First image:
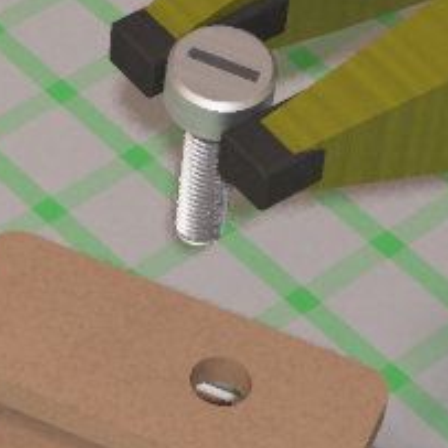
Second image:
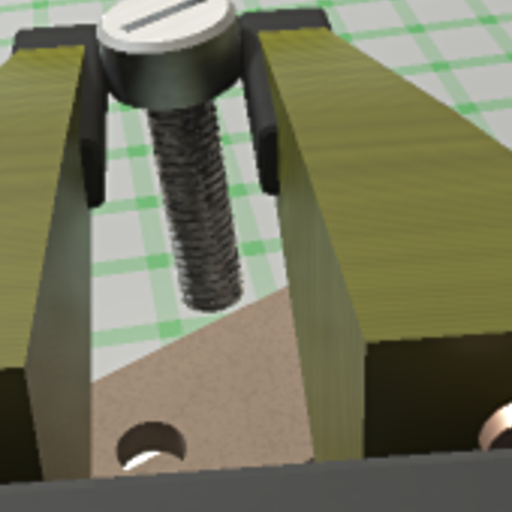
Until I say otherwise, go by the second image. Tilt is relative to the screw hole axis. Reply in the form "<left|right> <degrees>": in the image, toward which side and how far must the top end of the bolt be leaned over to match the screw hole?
right 5

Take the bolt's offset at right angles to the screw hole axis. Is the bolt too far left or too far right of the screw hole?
right

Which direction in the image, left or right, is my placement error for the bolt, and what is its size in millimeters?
Right, 9.5 mm

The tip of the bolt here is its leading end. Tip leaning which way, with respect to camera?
Toward the camera.

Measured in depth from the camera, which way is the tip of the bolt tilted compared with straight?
Toward the camera

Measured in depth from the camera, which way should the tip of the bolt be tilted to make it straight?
Away from the camera
